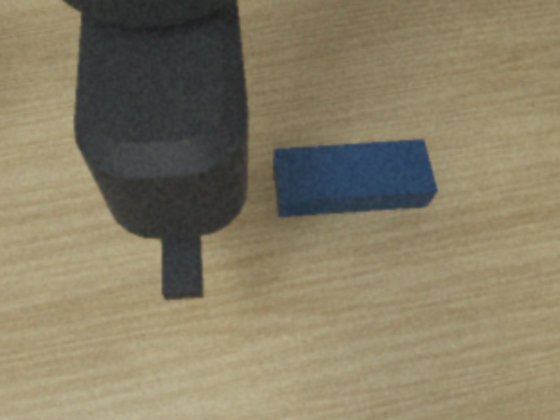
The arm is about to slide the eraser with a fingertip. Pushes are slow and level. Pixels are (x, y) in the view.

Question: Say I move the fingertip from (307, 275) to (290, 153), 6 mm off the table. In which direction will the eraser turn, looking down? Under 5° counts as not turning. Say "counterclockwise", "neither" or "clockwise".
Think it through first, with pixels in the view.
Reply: In the view, it goes mostly up.
The center of mass is at (351, 178).
The push's line passes left of the center of mass.
Pushing up, left of the center of mass, turns it clockwise.
Answer: clockwise
